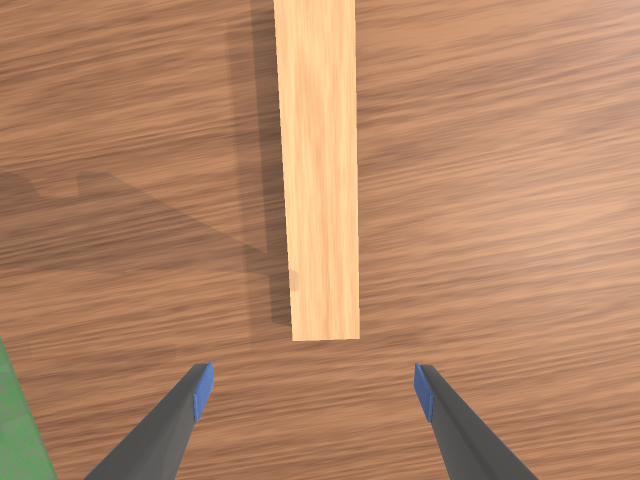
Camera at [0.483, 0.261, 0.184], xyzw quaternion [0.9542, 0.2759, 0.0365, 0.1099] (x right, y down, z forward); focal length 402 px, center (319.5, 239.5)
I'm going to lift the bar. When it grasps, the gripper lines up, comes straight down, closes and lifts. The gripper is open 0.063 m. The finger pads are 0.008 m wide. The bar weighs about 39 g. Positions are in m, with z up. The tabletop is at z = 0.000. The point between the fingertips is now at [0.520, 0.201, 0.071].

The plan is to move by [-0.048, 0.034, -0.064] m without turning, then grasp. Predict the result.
A finger hits the bar on the way in.

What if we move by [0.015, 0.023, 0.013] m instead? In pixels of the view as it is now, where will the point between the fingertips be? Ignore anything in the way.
[403, 362]

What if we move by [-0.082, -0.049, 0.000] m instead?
[5, 369]

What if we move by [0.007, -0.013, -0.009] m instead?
[311, 397]

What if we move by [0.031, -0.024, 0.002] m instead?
[355, 478]

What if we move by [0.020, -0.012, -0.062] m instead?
[337, 340]
